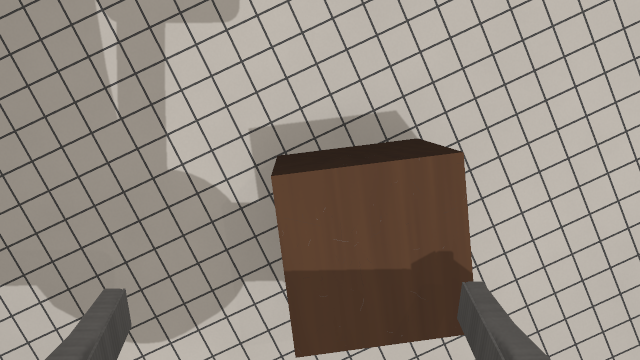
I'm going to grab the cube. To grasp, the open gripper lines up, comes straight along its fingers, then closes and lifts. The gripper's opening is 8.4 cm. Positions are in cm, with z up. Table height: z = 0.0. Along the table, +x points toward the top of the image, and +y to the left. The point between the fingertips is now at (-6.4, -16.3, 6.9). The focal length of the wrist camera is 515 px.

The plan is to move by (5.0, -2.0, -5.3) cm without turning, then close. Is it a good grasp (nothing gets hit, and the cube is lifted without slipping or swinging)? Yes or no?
No

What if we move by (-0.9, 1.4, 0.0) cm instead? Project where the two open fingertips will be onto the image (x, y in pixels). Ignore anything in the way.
(75, 340) and (405, 332)

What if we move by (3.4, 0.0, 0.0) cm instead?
(120, 173) and (465, 170)
